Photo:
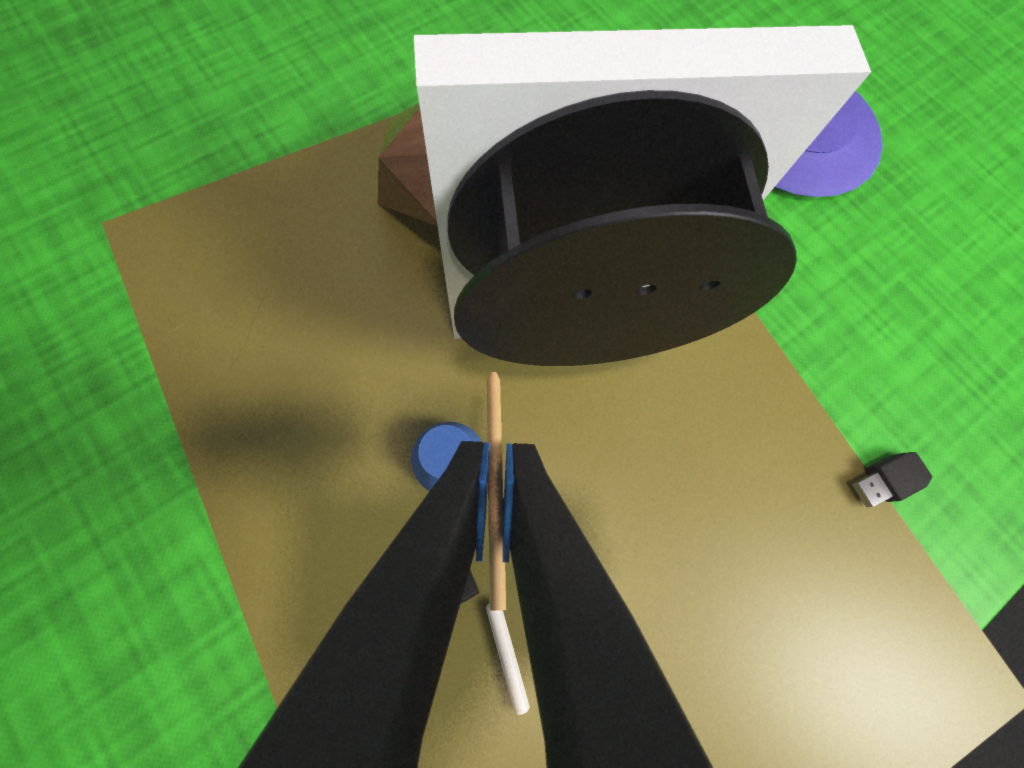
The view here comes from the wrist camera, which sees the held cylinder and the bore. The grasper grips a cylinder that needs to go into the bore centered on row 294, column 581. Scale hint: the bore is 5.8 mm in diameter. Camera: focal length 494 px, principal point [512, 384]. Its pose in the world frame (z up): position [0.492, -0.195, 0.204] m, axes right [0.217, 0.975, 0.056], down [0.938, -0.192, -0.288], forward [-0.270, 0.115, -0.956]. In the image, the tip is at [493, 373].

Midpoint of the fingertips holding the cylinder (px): [496, 476]
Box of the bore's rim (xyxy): [571, 289, 592, 299]
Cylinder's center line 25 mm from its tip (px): [494, 447]
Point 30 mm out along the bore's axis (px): [597, 398]
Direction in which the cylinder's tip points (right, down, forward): [-0.03, -0.90, 0.44]
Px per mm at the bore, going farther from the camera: 1.6
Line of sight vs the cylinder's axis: 63°
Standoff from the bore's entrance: 11.7 mm
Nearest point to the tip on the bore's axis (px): [587, 333]
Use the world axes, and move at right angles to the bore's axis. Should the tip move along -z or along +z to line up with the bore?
+z
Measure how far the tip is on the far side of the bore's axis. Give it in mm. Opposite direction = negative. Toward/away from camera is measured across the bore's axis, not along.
25.2
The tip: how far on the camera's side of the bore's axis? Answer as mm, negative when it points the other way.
-25.2
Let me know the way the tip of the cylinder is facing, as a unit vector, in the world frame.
[-0.97, 0.19, -0.16]
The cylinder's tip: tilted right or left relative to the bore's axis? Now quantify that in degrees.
3° right
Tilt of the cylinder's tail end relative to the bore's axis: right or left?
Left
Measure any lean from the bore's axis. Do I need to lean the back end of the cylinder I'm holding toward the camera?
No.
